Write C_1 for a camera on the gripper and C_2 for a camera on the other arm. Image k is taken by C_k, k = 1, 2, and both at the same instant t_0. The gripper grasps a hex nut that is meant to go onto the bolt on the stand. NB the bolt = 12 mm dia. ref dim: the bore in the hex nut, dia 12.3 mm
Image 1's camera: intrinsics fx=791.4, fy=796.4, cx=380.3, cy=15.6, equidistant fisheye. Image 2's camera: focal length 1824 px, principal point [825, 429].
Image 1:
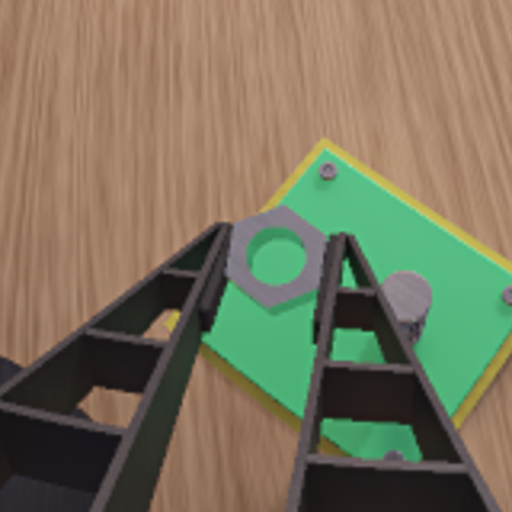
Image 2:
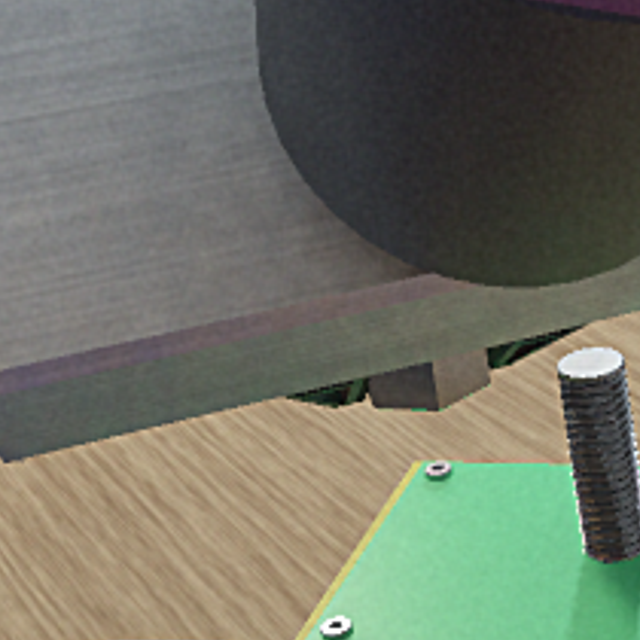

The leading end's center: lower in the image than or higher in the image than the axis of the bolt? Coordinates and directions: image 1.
Higher

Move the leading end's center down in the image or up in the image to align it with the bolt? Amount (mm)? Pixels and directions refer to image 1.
Down, 5.7 mm

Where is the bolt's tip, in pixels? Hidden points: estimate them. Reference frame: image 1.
[405, 296]

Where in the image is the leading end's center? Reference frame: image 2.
[426, 382]

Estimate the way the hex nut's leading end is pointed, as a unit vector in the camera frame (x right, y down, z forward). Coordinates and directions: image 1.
[-0.03, 0.52, 0.85]

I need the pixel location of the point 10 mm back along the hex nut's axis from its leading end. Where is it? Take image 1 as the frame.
[275, 255]

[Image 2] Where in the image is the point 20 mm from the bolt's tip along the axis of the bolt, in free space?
[574, 253]

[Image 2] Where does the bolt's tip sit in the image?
[590, 362]

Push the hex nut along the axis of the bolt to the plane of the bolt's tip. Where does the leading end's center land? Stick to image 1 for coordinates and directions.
[281, 268]

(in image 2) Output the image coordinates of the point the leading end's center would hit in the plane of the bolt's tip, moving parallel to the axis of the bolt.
[428, 391]

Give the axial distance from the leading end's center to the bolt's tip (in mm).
1.7 mm

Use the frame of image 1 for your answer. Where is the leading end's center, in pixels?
[280, 266]
